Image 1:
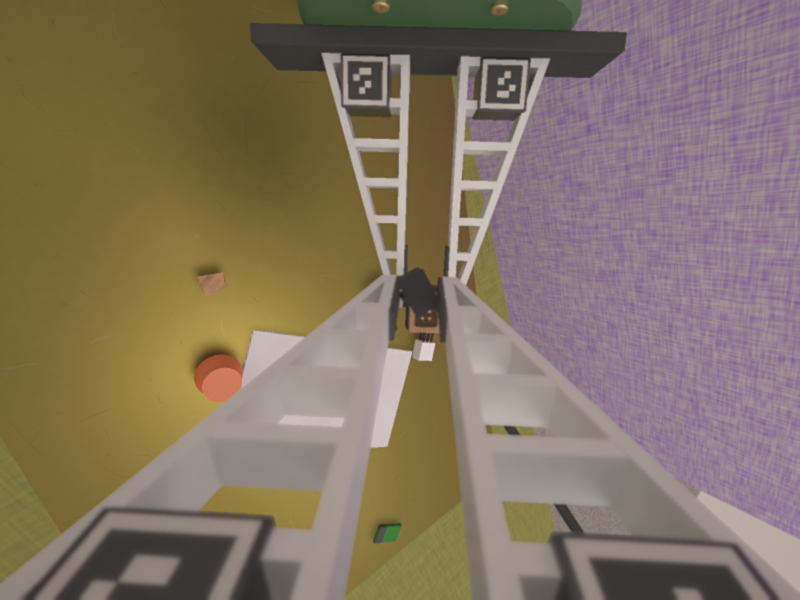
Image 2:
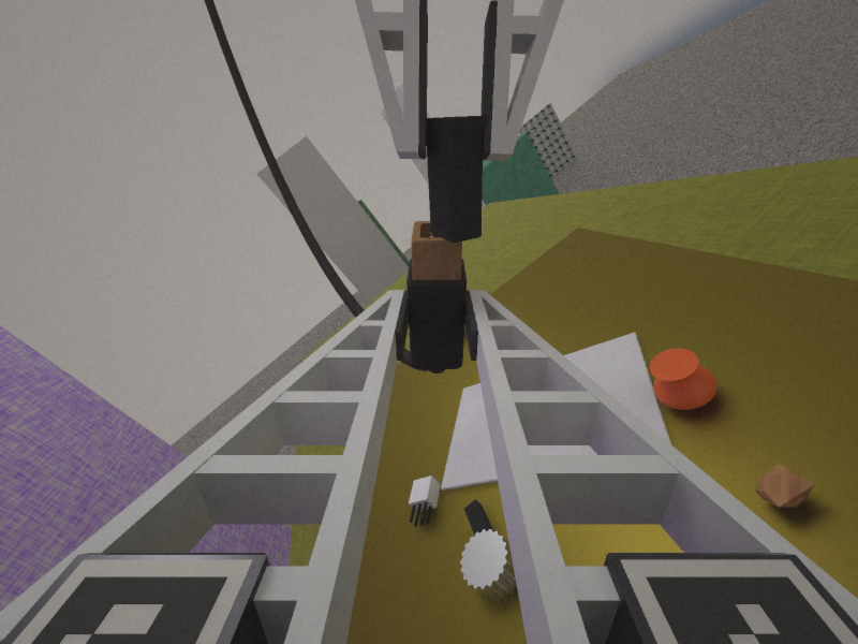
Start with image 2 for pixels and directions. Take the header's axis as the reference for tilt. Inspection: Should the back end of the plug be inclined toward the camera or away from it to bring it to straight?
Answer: The back end should be inclined 5° toward the camera.
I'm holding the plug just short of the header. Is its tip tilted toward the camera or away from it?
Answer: Toward the camera.
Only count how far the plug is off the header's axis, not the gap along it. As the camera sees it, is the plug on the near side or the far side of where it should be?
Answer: the near side
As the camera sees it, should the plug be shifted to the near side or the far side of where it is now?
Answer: the far side
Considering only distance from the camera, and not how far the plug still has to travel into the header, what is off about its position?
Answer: It is too close to the camera
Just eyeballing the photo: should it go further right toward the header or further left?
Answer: It should go further left.
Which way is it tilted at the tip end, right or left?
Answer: right
